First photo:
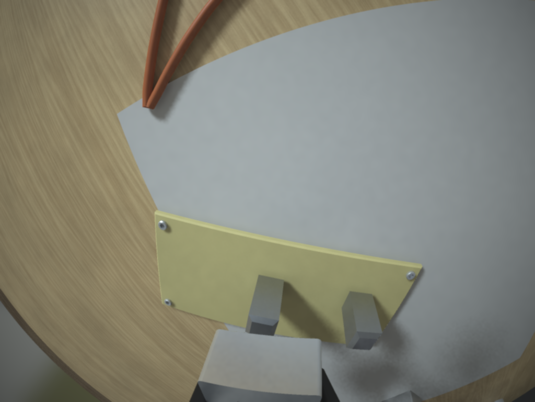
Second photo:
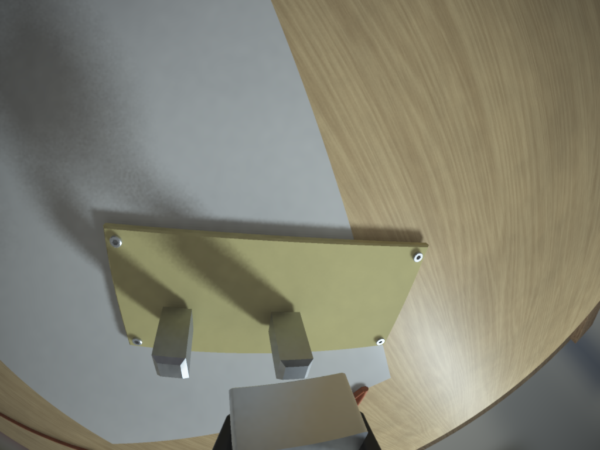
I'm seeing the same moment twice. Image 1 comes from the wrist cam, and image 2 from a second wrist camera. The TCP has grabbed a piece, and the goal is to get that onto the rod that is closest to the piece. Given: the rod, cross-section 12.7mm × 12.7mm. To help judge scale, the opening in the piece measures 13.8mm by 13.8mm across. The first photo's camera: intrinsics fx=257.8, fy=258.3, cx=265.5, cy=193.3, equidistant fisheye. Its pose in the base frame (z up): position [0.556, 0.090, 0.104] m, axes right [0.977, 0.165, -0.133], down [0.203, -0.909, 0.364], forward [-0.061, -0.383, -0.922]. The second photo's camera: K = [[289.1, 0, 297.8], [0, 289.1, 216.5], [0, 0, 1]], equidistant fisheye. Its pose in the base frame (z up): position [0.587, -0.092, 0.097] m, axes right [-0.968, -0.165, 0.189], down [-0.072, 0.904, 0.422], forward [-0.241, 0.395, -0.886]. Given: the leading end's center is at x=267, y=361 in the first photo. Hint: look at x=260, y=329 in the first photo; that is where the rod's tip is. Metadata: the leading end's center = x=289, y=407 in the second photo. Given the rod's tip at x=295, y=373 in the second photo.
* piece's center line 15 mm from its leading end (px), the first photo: x=262, y=395
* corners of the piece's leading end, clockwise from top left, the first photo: x=215, y=327, x=322, y=338, x=309, y=384, x=226, y=375
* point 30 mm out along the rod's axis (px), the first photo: x=247, y=392
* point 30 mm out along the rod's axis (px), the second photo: x=312, y=443
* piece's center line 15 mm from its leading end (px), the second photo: x=297, y=445
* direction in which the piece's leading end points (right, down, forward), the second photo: [-0.19, -0.42, 0.89]
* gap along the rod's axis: 15.1 mm
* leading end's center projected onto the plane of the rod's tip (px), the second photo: x=282, y=373
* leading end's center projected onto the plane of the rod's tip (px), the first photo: x=272, y=332

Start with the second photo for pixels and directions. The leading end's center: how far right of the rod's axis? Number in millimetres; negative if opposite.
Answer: -4.8

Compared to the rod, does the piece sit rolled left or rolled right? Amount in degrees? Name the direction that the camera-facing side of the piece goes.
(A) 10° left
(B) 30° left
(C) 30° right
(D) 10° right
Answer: A

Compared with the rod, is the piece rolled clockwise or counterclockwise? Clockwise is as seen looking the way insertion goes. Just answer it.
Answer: counterclockwise

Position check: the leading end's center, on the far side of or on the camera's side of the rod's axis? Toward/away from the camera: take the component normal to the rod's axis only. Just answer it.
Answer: camera's side

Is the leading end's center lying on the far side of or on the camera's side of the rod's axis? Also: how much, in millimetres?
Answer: camera's side, 1.4 mm

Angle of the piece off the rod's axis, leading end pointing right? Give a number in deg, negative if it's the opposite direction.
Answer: 0

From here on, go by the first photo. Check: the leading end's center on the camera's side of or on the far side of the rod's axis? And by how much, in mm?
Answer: far side, 0.5 mm

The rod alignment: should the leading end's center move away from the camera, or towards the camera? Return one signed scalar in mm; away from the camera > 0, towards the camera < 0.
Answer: -0.5

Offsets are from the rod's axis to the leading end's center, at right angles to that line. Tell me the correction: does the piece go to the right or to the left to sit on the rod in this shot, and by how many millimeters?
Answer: To the left, 5.0 millimeters
